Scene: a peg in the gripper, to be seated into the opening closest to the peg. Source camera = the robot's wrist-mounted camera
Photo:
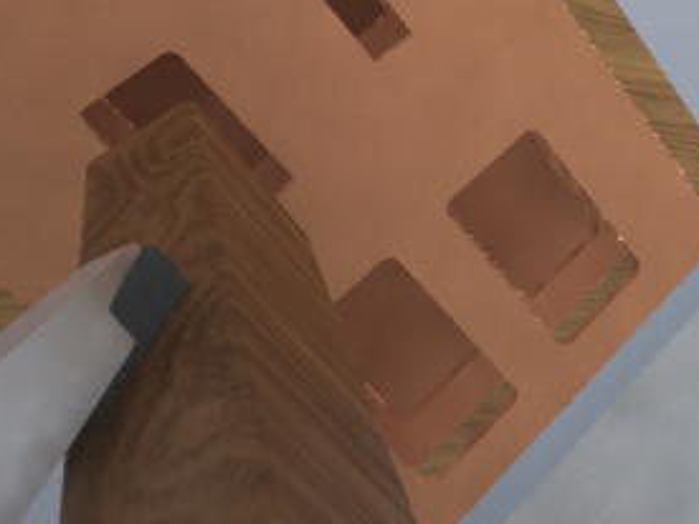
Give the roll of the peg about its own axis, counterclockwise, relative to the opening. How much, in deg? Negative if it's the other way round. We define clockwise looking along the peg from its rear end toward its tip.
-4
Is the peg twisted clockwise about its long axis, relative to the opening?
Yes
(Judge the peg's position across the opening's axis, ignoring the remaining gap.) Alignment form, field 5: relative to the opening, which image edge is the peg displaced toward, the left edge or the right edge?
Right edge
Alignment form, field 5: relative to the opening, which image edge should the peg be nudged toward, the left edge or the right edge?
Left edge
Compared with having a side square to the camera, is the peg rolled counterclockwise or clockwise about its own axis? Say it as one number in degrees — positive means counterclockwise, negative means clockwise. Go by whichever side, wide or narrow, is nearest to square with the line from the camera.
24
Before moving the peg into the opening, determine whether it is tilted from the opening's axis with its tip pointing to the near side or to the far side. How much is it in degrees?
5° to the near side
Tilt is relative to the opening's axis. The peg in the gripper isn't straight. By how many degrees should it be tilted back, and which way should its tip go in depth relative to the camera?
5°, tip away from the camera
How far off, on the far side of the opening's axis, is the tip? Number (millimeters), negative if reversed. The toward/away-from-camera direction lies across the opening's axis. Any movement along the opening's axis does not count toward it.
2
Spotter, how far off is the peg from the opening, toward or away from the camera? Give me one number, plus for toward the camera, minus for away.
-2 mm
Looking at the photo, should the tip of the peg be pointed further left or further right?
It should be pointed further right.
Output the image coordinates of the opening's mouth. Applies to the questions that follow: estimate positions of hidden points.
(192, 151)
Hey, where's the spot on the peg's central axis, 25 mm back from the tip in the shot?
(219, 285)
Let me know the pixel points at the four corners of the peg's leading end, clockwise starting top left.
(81, 167), (190, 96), (311, 239), (218, 310)
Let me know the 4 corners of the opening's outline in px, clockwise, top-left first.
(73, 116), (172, 46), (297, 181), (212, 251)
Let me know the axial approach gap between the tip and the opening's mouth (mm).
22
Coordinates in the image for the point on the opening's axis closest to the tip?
(194, 193)
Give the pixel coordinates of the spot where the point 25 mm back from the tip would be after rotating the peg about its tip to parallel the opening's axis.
(210, 272)
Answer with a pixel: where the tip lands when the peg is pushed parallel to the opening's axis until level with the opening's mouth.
(201, 162)
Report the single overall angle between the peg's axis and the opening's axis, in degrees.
6
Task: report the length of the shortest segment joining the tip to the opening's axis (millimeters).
3
